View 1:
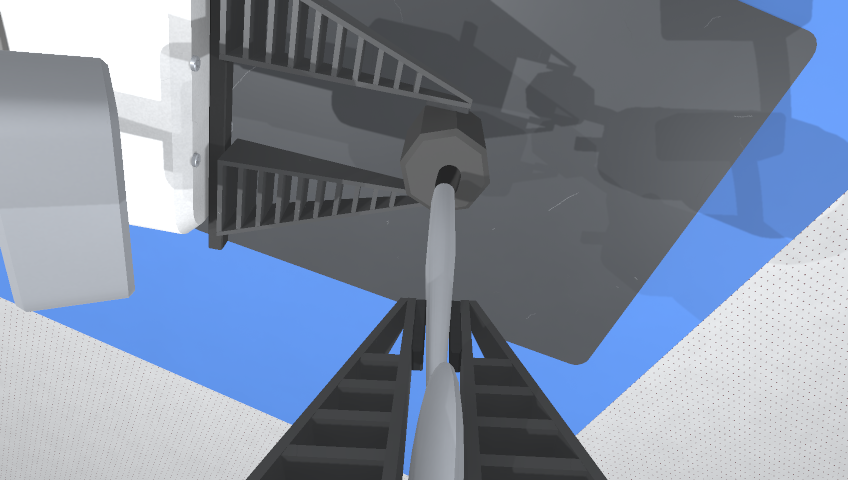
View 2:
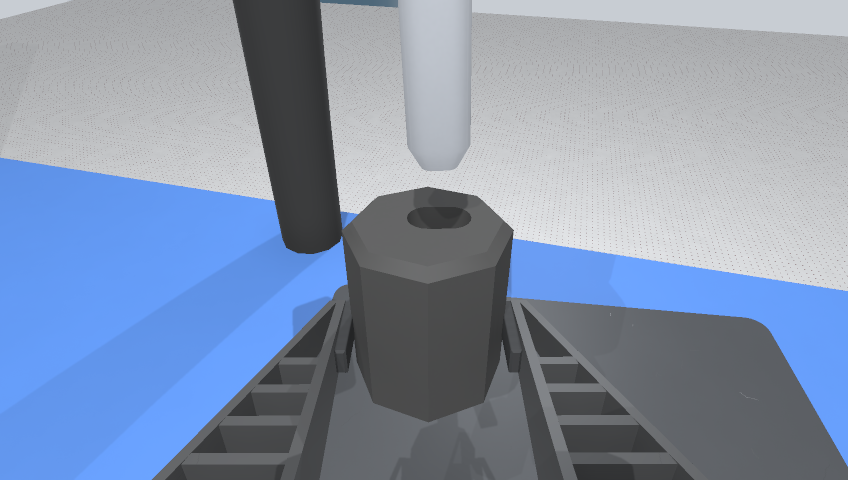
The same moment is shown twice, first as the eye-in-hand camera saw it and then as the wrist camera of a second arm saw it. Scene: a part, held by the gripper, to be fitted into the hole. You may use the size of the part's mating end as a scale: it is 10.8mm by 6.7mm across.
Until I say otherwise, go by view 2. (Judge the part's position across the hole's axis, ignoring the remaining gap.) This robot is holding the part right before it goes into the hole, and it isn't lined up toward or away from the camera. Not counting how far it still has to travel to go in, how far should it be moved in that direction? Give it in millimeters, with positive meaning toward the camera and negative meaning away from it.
-1.6 mm
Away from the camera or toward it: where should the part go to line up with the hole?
Away from it
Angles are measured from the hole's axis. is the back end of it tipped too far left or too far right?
left
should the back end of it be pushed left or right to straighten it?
right
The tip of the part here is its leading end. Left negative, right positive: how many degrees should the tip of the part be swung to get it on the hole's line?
-2°
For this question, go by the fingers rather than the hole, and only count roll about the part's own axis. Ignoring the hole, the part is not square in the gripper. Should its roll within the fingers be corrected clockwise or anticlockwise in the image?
Anticlockwise
